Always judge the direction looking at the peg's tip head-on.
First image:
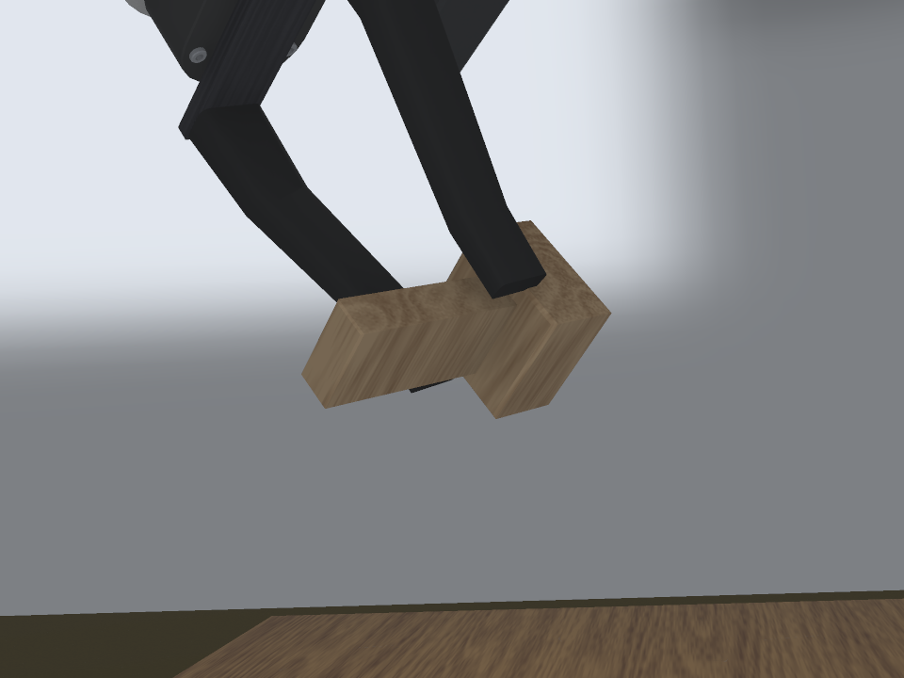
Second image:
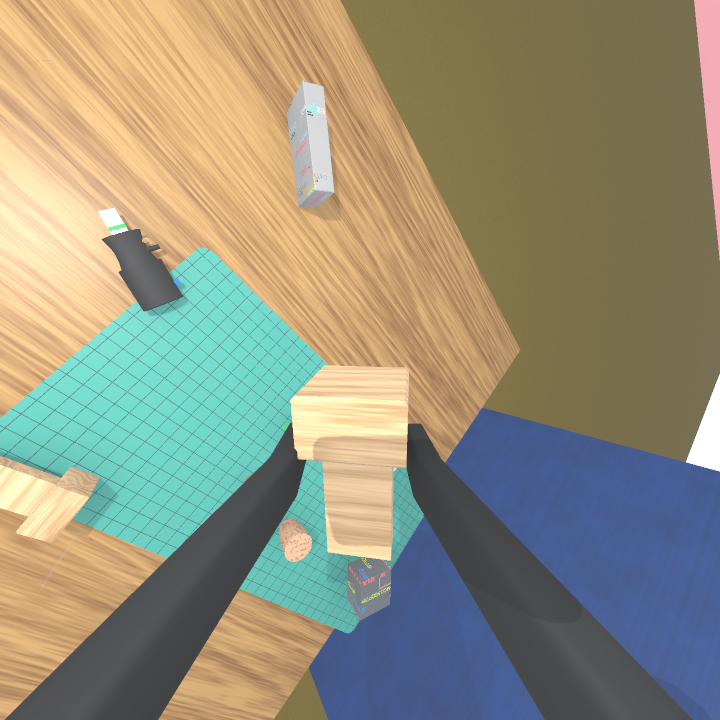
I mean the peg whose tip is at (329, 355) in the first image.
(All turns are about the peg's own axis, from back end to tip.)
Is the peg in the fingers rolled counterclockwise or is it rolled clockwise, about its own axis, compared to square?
counterclockwise

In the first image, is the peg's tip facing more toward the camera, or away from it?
toward

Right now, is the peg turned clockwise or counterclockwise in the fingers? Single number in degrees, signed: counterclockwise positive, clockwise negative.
+10
